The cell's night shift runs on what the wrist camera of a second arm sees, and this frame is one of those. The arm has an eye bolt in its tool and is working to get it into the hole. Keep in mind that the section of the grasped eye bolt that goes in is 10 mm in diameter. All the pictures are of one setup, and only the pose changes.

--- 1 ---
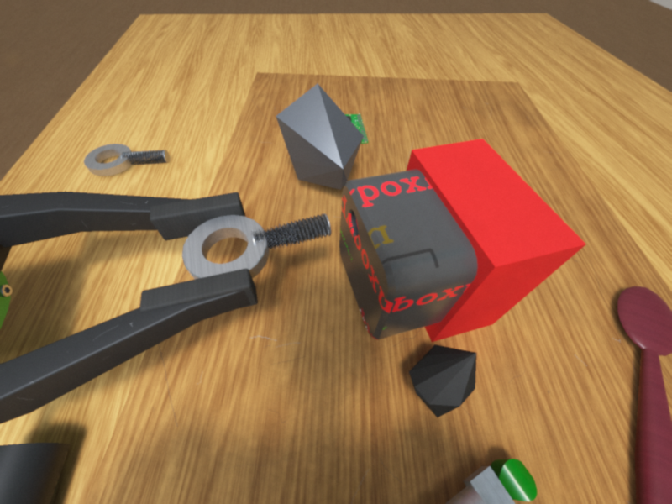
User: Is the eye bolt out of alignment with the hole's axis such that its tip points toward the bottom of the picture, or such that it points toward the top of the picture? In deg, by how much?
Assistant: up, 2.9°

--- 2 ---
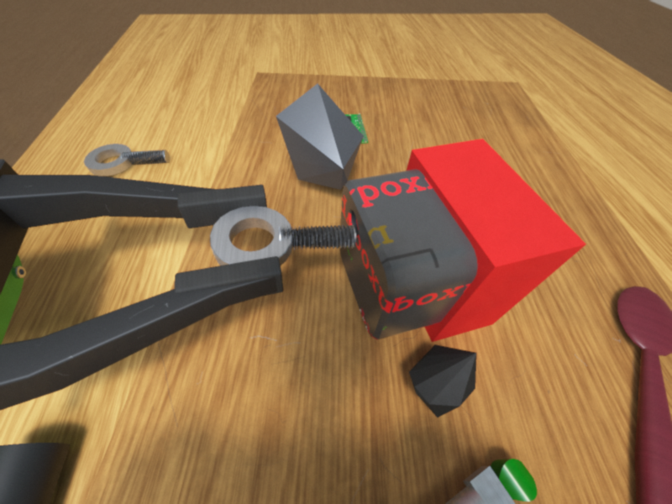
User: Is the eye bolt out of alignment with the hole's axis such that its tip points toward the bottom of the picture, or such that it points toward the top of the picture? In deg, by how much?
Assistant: down, 10.1°

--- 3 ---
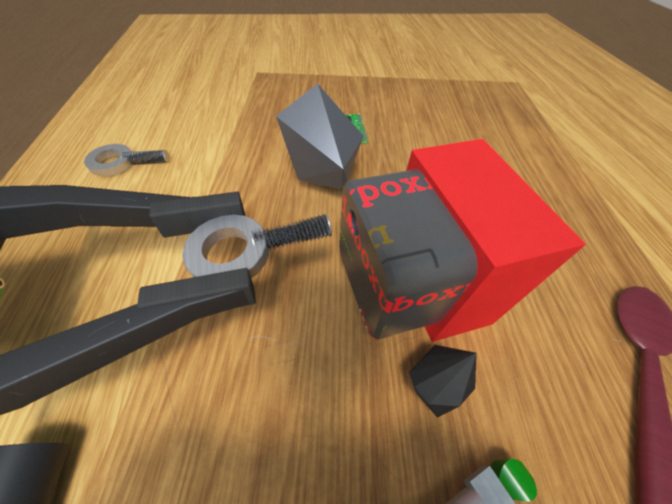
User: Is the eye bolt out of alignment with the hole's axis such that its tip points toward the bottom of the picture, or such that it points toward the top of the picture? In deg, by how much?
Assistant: up, 2.5°

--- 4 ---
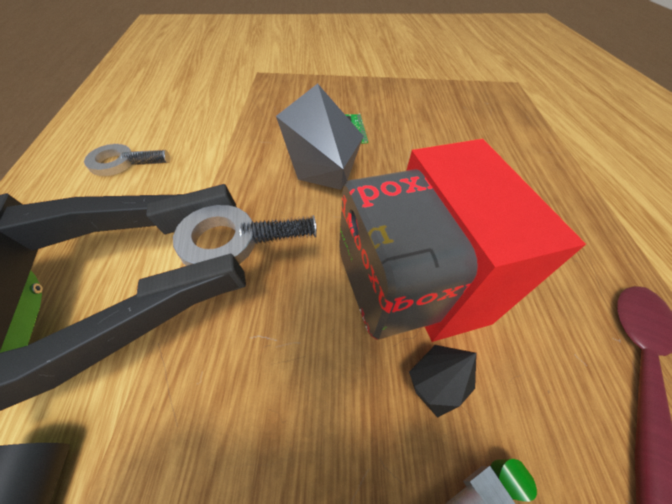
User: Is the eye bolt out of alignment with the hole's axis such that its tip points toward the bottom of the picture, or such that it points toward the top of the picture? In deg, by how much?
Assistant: down, 5.0°

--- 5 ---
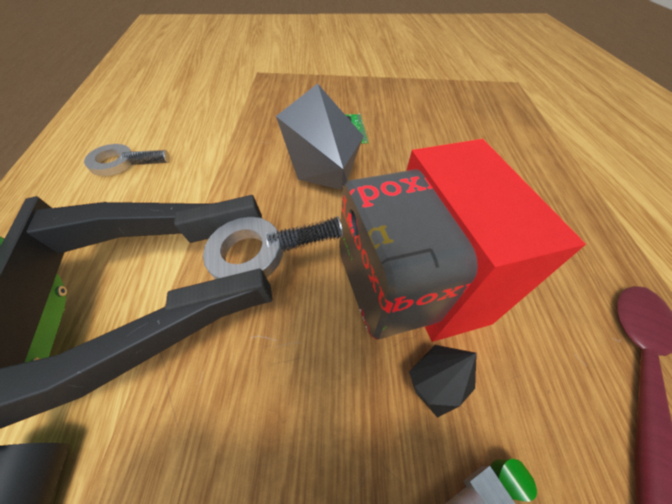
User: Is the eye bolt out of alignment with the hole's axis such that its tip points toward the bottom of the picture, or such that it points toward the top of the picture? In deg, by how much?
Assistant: up, 2.4°

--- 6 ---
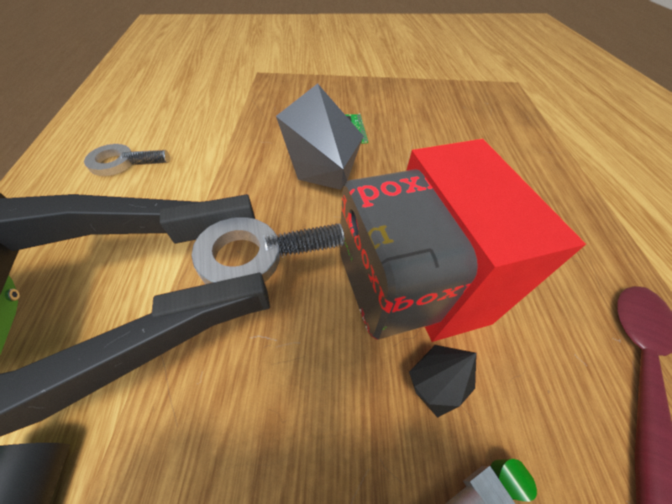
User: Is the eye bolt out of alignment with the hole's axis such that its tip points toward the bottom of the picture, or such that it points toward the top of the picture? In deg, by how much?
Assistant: down, 1.9°

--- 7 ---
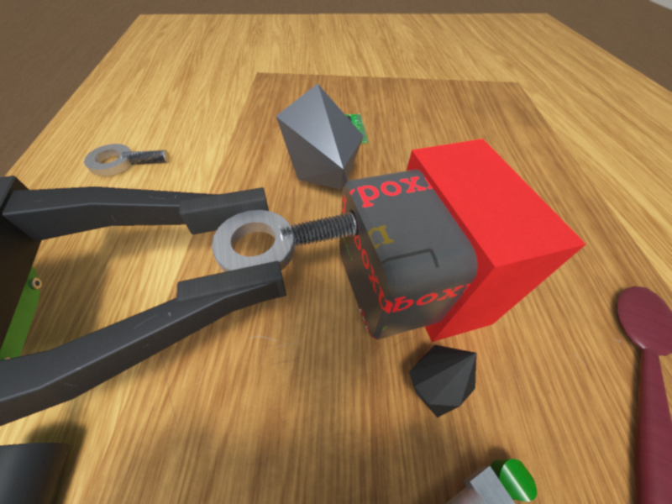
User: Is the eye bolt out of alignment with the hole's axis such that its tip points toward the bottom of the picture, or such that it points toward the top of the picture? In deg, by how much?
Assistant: 0.0°
